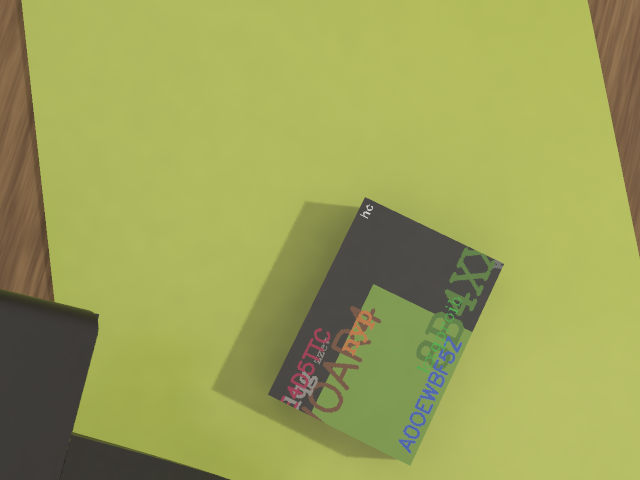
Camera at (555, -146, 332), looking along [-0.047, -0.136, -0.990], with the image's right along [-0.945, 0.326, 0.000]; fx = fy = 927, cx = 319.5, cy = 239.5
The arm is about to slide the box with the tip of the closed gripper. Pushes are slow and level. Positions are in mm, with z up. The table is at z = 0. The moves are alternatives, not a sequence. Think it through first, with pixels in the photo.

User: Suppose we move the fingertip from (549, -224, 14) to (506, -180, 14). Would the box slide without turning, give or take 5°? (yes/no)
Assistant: Center of mass: (385, 330)
Path: (263, 159) to (422, 235)
Looking along the push, its line passes 35 mm left of the center of mass.
Pushing on the left turns it clockwise.
Answer: no

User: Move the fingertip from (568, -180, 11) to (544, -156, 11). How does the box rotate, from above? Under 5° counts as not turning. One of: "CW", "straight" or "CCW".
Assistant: Center of mass: (385, 330)
Path: (252, 294) to (340, 337)
Looking along the push, its line passes 9 mm right of the center of mass.
Pushing on the right turns it counterclockwise.
Answer: CCW

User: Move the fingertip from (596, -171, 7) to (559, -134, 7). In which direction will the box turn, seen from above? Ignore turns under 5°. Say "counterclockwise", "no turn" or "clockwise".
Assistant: Center of mass: (385, 330)
Path: (185, 346) to (321, 413)
Looking along the push, its line passes 35 mm right of the center of mass.
Pushing on the right turns it counterclockwise.
Answer: counterclockwise

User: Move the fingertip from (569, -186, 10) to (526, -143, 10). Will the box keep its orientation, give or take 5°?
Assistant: Center of mass: (385, 330)
Path: (244, 278) to (403, 355)
Looking along the push, its line passes 5 mm right of the center of mass.
Pushing on the right turns it counterclockwise.
Answer: No

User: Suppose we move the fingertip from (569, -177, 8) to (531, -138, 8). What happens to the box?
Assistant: Center of mass: (385, 330)
Path: (252, 305) to (394, 375)
Looking along the push, its line passes 13 mm right of the center of mass.
Pushing on the right turns it counterclockwise.
Answer: It slides, and turns counterclockwise by about 35° (seen from above).
